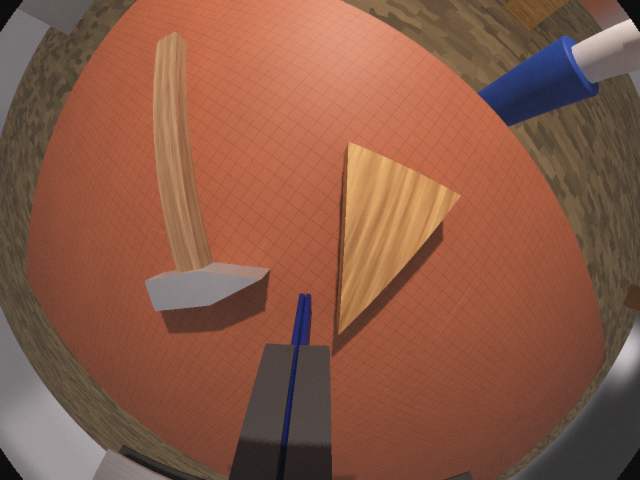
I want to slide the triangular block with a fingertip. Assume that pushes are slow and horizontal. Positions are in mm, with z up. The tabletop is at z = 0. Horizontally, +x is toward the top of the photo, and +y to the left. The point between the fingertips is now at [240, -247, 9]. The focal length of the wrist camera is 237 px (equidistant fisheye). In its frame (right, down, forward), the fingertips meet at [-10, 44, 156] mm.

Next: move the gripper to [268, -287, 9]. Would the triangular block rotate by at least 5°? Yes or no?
Yes
